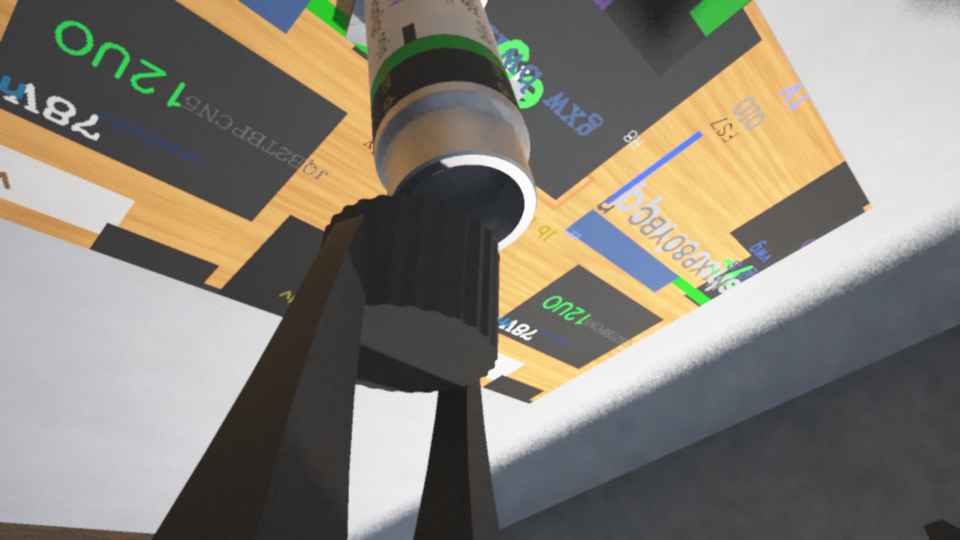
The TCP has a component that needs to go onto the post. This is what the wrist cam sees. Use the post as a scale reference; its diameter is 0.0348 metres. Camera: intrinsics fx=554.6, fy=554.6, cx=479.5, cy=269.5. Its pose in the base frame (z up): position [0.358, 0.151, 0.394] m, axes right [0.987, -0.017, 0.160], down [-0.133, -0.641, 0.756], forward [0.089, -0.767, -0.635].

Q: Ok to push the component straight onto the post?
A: No. Swing the component's back end 11° right and 5° closer to the camera, pivoting on its leading end. Move the component 13 mm right and 4 mm closer to the camera. Then push it straight on.
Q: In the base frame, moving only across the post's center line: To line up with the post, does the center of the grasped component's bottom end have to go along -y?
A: no
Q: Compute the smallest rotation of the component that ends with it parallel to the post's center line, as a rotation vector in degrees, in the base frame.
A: [-5, 11, 0]
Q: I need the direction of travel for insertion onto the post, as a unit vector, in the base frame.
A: [0.00, 0.00, -1.00]
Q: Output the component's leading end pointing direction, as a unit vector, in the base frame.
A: [0.20, 0.09, -0.98]
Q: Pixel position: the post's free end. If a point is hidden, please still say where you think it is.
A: (464, 213)
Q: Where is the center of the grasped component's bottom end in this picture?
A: (412, 253)
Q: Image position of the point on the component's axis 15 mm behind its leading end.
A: (405, 309)
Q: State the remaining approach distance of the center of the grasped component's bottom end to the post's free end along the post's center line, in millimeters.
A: 6 mm
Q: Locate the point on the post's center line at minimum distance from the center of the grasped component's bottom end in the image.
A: (468, 232)
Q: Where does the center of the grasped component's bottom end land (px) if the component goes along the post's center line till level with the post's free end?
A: (410, 233)
